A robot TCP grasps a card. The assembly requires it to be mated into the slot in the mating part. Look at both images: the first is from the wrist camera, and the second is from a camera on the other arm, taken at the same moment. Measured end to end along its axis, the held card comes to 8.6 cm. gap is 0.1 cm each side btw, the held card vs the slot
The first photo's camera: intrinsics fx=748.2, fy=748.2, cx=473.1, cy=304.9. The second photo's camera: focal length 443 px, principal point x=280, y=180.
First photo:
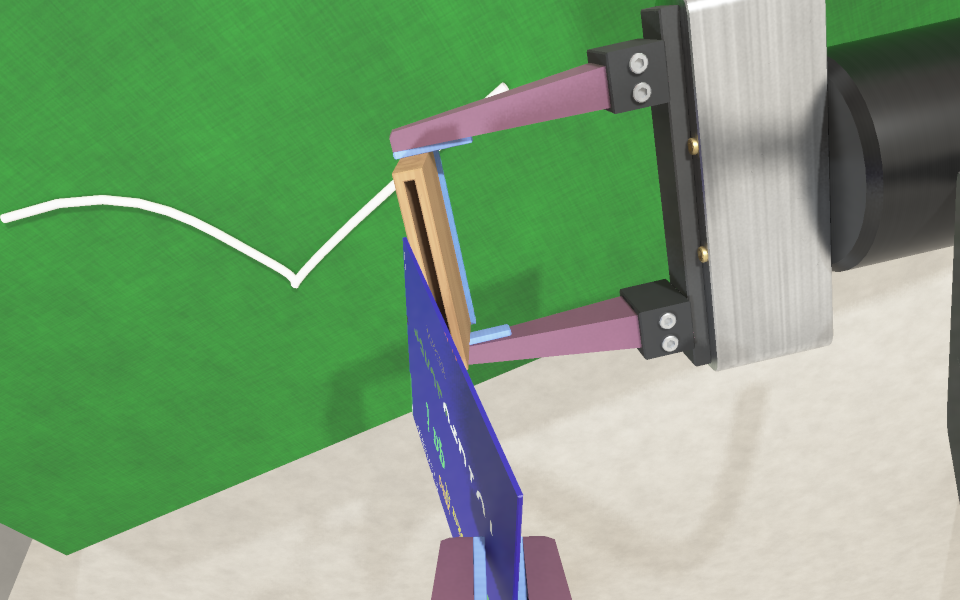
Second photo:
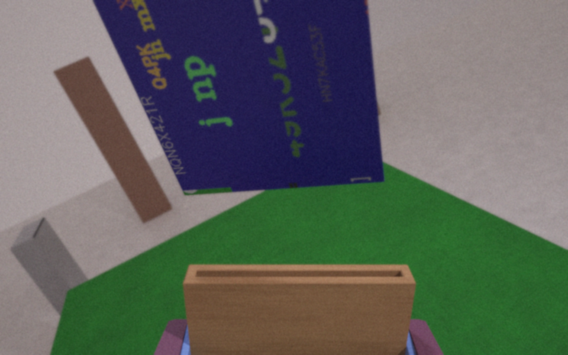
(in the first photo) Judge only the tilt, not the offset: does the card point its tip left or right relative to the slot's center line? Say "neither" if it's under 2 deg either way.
left
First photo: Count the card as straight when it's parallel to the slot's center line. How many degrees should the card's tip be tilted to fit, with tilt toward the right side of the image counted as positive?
19°
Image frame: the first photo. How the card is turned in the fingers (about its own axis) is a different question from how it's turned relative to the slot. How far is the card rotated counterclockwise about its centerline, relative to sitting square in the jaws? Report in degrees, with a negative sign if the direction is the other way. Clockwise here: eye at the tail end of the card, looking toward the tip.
0
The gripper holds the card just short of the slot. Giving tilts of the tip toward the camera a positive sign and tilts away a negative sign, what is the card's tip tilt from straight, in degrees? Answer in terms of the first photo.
+6°
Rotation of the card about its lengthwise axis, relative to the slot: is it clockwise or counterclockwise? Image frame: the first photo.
clockwise
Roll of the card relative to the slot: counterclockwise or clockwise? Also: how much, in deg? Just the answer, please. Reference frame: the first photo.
clockwise, 10 deg
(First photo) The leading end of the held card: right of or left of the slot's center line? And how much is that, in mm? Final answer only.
left, 2.8 mm
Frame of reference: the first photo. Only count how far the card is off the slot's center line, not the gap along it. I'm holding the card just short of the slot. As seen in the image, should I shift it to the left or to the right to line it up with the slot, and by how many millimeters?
To the right, 2.8 mm
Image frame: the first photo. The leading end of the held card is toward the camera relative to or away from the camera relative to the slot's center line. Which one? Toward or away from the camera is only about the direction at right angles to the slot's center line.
away
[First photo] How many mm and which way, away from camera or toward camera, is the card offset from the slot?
7.2 mm away from the camera.
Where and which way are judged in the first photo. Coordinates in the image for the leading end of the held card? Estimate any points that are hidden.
x=409, y=330
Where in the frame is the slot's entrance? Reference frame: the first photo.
x=431, y=277
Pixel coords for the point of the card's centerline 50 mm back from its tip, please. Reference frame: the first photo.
x=458, y=463
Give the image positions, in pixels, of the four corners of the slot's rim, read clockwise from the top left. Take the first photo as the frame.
x=403, y=182, x=414, y=180, x=457, y=363, x=447, y=365
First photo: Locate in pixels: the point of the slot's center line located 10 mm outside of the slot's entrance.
x=429, y=290
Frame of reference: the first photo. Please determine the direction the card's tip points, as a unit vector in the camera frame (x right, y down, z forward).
[-0.27, -0.51, 0.82]
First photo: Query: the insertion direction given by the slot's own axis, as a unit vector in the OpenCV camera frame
[0.02, -0.38, 0.92]
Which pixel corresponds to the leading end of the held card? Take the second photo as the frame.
x=279, y=188
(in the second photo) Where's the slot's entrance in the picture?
x=298, y=272
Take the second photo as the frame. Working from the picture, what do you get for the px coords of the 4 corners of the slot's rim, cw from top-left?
x=196, y=269, x=400, y=269, x=403, y=276, x=194, y=276
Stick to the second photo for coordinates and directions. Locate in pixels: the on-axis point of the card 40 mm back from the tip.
x=237, y=44
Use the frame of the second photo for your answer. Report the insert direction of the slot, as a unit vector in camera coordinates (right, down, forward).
[0.00, 0.91, 0.41]
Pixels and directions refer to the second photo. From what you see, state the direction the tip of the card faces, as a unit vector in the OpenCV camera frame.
[0.22, 0.76, 0.61]
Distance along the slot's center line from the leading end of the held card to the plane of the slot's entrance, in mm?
22.8 mm
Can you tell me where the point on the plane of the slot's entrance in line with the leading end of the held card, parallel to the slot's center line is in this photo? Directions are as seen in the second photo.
x=279, y=261
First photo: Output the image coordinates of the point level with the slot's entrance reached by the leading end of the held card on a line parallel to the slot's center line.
x=417, y=298
